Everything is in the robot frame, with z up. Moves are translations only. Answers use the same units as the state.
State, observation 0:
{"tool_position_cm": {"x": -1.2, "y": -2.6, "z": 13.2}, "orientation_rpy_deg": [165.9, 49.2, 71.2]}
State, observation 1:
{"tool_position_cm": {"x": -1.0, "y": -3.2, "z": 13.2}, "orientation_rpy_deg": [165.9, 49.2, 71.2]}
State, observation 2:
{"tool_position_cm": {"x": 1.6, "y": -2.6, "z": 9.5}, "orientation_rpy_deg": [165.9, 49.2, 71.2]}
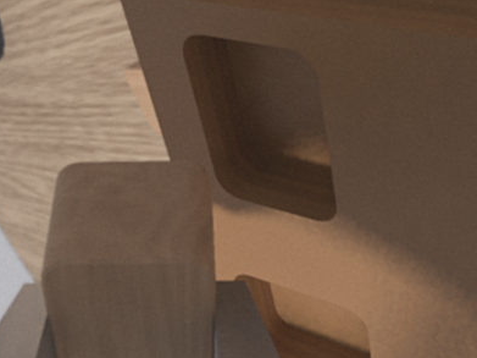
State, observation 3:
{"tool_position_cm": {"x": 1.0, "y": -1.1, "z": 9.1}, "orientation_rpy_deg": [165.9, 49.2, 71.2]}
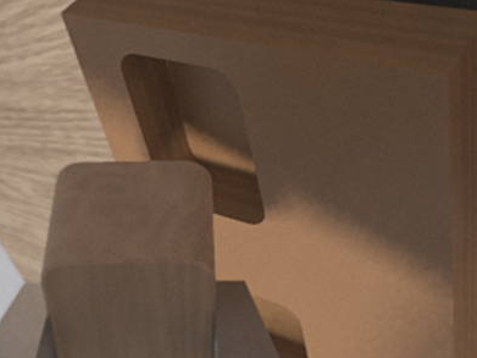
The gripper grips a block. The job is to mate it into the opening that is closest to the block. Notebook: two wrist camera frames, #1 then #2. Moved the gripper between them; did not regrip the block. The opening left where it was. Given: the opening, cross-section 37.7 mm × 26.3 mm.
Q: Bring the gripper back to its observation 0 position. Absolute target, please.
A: {"x": -1.2, "y": -2.6, "z": 13.2}
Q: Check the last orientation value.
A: [165.9, 49.2, 71.2]
